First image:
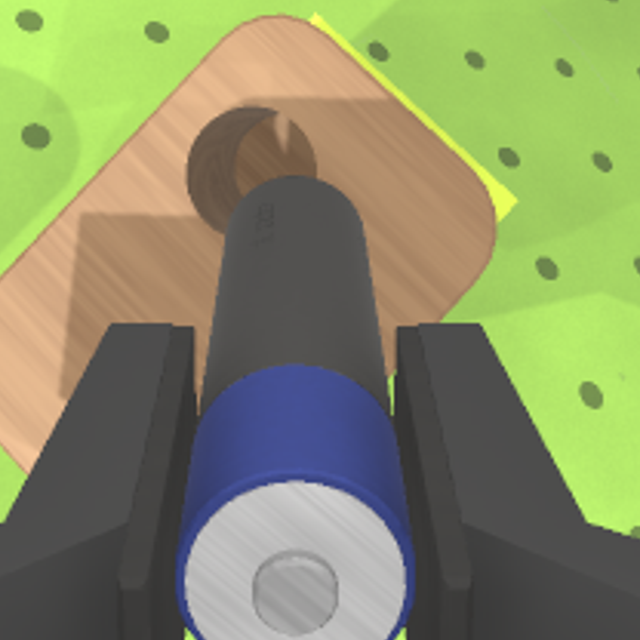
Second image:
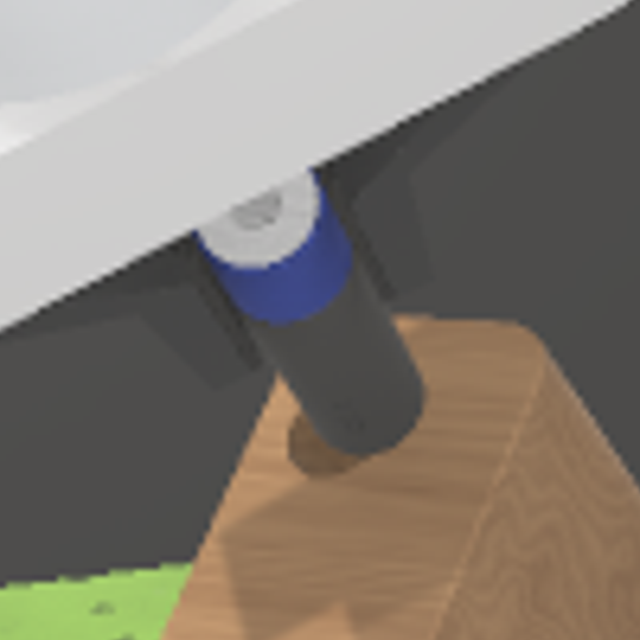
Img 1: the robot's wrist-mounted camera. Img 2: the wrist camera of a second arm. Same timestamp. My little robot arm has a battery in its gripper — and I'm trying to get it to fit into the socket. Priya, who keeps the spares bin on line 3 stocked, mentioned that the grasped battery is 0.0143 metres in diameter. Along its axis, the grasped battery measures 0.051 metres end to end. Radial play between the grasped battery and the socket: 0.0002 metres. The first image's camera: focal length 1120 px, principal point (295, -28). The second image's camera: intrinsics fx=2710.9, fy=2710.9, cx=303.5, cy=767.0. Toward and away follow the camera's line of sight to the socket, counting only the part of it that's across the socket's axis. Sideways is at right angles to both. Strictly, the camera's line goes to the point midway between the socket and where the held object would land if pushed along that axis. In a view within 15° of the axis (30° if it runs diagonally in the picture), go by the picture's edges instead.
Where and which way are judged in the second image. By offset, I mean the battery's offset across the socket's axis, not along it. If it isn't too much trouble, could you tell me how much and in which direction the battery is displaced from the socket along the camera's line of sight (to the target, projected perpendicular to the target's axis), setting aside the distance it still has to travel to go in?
7.5 mm toward the camera

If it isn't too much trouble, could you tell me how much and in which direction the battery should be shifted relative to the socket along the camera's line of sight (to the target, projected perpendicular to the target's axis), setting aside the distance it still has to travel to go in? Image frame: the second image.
7.5 mm away from the camera

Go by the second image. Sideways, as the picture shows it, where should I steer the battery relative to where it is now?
Further left

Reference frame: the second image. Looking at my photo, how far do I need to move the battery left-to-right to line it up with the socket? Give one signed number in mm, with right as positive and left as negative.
-4.6 mm

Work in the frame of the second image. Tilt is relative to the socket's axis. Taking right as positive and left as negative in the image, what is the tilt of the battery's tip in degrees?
-4°

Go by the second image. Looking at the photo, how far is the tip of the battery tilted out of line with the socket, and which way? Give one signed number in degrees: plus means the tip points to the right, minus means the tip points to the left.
-4°

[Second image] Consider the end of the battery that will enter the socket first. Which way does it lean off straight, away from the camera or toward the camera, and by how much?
Away from the camera, 19°
